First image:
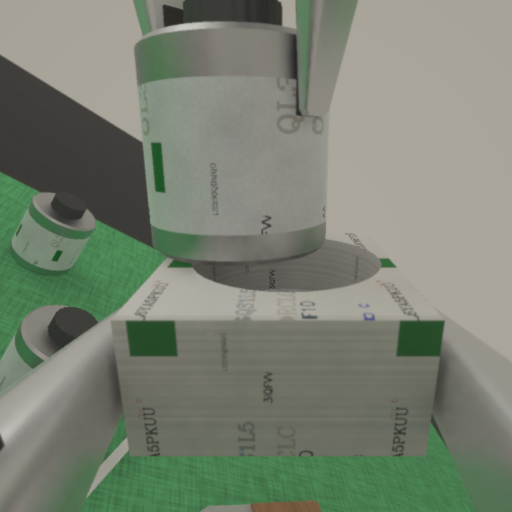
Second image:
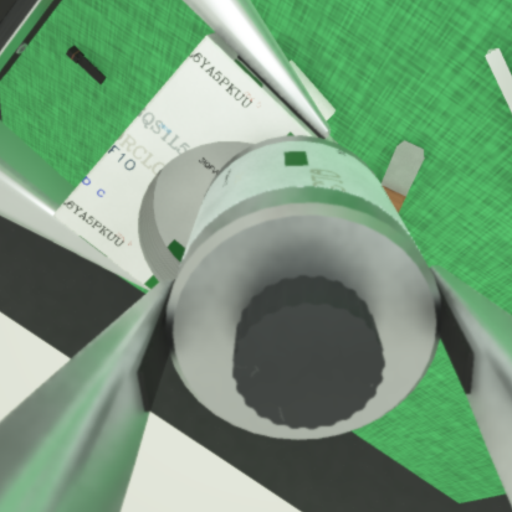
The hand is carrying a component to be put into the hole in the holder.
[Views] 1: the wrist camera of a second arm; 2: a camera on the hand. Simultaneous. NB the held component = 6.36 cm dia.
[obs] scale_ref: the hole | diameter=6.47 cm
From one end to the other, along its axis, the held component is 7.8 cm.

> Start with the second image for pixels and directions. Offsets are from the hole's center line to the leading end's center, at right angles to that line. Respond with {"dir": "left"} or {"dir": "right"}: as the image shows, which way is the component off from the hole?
{"dir": "right"}
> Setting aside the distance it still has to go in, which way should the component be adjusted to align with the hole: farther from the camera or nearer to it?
Farther
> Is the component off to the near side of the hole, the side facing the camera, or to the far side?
near
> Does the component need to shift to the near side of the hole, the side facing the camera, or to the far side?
far
